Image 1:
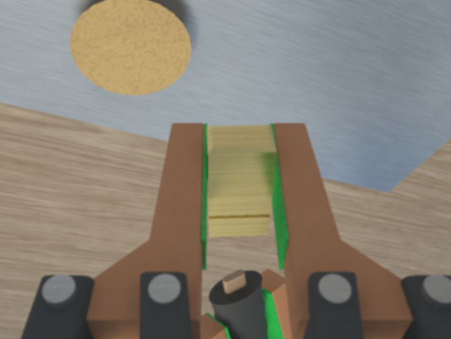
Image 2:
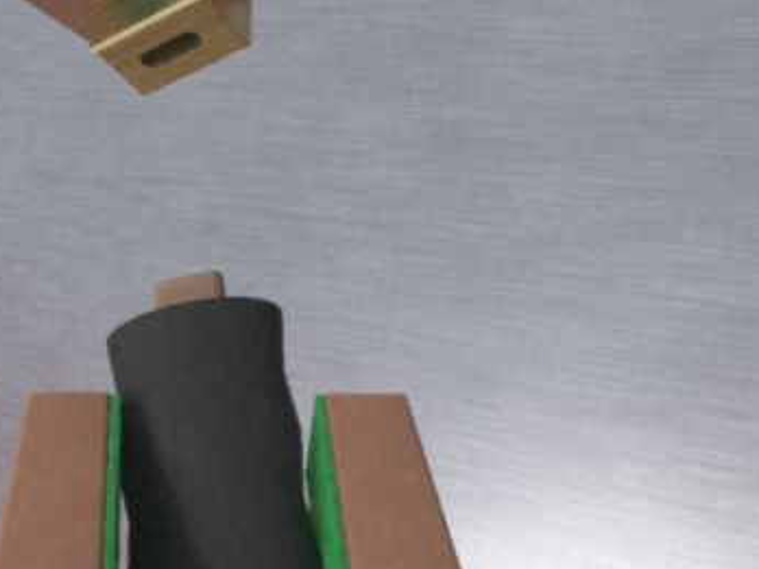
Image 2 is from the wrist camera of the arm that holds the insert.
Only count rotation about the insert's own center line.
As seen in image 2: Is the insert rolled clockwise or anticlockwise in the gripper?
anticlockwise
